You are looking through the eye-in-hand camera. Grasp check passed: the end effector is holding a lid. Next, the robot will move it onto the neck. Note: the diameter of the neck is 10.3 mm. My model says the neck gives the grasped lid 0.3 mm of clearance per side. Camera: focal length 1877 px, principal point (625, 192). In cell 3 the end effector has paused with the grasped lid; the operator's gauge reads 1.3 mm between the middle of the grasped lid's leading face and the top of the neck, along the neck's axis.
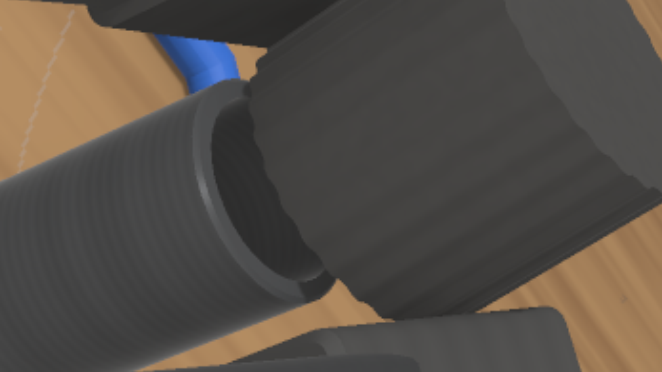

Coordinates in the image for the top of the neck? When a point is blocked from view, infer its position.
(275, 188)
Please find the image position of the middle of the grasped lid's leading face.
(365, 185)
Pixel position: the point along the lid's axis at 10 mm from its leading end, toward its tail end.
(540, 74)
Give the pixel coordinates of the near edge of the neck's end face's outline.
(213, 213)
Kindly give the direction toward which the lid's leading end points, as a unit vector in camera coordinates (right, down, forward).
[-0.81, 0.48, 0.34]
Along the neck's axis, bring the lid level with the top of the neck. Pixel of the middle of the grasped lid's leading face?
(341, 195)
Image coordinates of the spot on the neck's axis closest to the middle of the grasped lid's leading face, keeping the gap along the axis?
(300, 177)
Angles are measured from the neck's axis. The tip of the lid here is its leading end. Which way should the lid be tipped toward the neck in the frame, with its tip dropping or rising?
rising
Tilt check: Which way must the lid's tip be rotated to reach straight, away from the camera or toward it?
The tip must be rotated 2.2° away from the camera.
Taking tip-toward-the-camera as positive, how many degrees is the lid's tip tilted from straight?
2.2 degrees
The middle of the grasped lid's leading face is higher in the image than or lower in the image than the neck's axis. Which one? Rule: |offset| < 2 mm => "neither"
neither
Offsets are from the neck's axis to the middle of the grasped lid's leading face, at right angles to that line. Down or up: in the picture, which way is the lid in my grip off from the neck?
down
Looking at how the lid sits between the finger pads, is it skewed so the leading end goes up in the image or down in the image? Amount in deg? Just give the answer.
9.1 degrees down
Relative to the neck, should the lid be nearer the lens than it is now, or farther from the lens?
Nearer
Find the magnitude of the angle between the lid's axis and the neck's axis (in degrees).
9.1
